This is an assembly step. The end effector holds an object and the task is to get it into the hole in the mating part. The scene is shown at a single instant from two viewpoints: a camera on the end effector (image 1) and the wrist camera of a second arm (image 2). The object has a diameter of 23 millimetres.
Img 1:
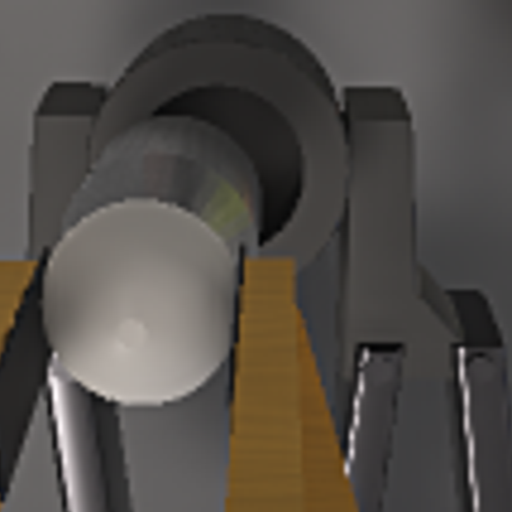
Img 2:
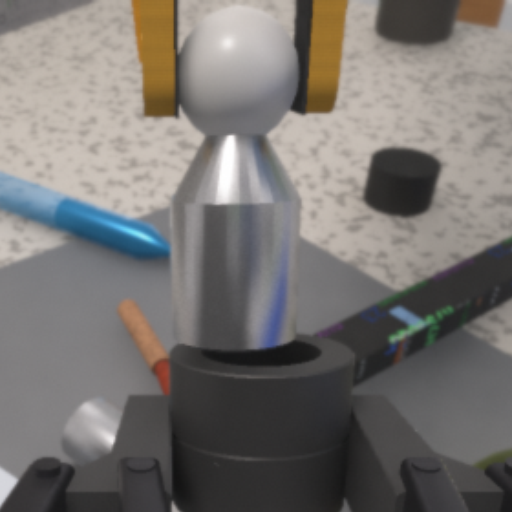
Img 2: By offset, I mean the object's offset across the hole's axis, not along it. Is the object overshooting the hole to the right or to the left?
left

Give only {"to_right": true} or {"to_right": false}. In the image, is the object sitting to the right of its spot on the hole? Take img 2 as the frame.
{"to_right": false}

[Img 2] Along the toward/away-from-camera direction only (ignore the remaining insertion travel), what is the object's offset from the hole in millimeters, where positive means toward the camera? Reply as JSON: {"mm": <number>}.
{"mm": 3.9}
